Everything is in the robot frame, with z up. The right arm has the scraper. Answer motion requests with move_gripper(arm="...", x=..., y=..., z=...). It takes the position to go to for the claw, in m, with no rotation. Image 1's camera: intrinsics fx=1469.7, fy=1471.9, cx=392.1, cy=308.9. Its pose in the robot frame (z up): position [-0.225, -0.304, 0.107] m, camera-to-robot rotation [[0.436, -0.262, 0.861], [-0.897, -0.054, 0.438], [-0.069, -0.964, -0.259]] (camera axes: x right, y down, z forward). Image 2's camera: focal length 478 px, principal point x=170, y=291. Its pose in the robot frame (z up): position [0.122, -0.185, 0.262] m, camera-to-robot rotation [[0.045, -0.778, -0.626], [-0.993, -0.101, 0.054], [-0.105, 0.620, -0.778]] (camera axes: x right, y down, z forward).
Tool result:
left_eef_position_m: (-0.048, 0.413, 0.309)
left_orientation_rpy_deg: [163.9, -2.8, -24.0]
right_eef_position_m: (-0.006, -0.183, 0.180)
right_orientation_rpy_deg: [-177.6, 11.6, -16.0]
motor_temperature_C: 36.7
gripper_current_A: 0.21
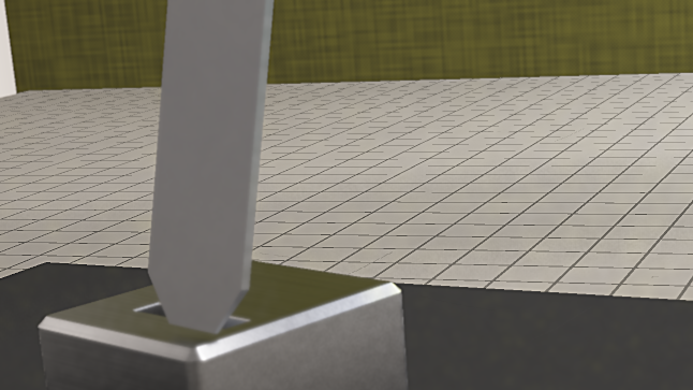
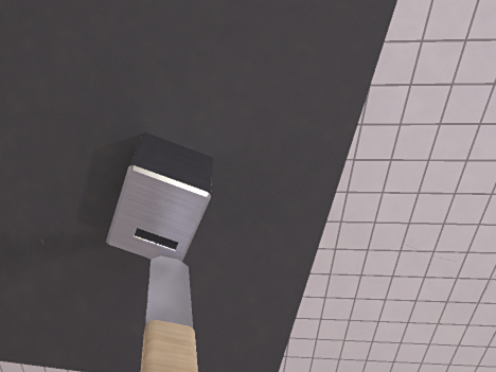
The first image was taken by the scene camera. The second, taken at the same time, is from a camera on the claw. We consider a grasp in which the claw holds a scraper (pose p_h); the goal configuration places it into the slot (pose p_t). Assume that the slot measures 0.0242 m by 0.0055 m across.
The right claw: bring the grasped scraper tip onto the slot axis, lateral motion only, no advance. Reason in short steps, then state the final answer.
Now at (-0.006, -0.183, 0.180)
Move by (0.011, 0.008, 0.000)
x: -0.006 + 0.011 = 0.005
y: -0.183 + 0.008 = -0.175
z: 0.180 + 0.000 = 0.180
So: move_gripper(arm="right", x=0.005, y=-0.175, z=0.180)

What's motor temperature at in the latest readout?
36.7 C

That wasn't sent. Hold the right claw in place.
move_gripper(arm="right", x=-0.006, y=-0.183, z=0.180)
